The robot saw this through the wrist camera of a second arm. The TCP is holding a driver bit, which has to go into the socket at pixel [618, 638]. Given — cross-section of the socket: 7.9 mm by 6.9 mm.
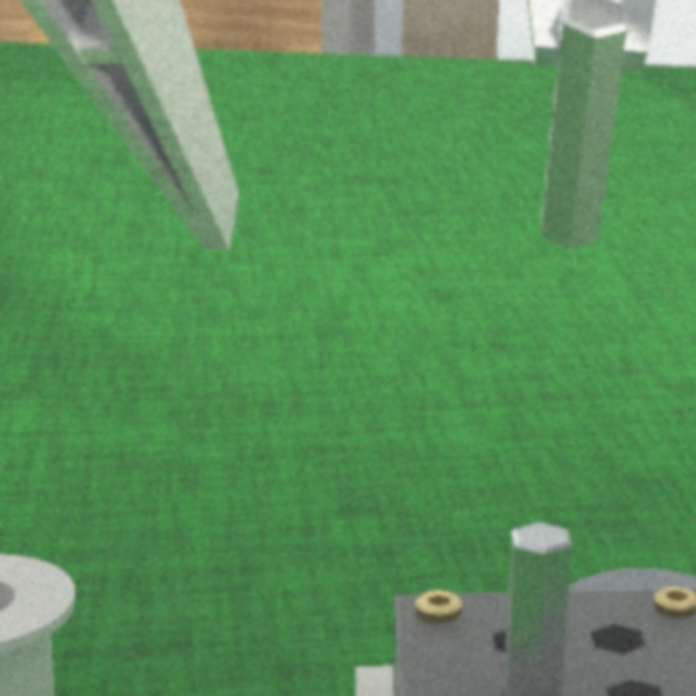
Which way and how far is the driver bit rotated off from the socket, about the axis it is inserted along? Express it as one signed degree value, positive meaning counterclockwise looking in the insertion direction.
-6°
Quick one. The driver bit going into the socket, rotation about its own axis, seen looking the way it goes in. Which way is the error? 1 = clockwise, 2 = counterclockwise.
1
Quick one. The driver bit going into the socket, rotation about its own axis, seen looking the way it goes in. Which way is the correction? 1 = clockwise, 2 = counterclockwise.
2
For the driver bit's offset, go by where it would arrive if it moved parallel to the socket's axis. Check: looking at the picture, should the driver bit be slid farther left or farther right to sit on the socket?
Farther right
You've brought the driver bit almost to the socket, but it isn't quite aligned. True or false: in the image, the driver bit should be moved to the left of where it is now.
False
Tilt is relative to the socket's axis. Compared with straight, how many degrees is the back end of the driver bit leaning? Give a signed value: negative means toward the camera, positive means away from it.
-28°
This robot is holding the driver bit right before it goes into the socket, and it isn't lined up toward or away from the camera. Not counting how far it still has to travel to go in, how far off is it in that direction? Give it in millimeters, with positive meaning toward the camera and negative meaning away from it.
+2.8 mm
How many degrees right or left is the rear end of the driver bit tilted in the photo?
3° right.
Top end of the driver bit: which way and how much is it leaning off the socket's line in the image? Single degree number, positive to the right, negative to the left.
3°
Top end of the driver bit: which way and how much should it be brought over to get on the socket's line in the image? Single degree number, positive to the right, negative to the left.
-3°
